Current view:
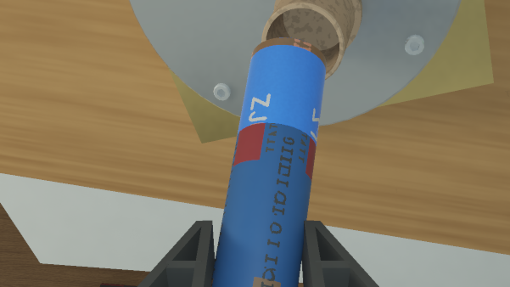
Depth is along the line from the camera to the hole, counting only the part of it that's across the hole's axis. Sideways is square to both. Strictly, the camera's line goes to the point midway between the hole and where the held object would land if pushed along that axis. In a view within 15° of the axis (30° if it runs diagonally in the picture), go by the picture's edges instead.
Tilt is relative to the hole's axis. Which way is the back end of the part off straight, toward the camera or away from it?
Away from the camera, by 27°.

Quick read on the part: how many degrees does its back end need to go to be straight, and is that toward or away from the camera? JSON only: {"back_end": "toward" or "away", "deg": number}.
{"back_end": "toward", "deg": 27}

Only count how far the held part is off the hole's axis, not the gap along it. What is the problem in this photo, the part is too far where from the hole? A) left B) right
A

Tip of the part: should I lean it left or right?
Right.
